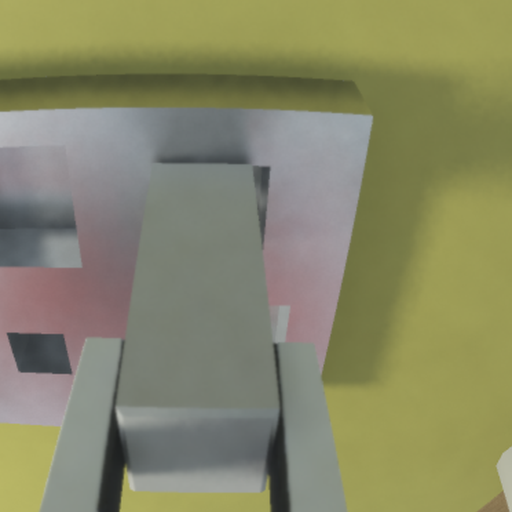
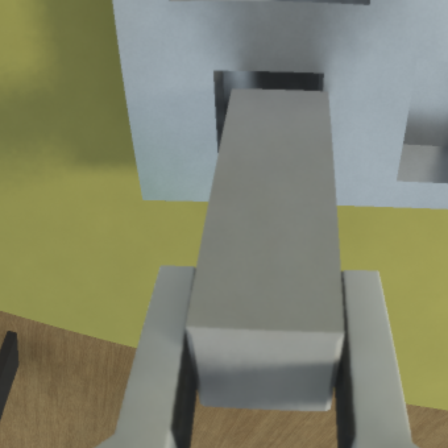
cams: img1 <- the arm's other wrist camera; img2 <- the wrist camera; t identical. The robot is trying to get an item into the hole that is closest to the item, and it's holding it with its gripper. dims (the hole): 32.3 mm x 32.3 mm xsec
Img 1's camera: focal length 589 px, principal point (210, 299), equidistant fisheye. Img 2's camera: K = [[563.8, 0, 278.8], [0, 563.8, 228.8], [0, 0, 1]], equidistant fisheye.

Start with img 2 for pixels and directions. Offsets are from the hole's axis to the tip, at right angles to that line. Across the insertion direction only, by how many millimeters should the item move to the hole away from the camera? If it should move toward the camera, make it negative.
-3.0 mm
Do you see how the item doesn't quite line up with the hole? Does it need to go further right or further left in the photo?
It needs to go further left.
